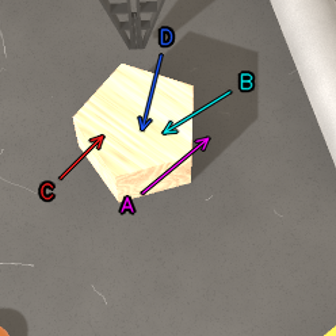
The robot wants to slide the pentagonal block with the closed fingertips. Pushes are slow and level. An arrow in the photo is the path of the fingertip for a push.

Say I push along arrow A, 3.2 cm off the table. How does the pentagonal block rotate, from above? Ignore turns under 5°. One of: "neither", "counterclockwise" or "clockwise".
counterclockwise
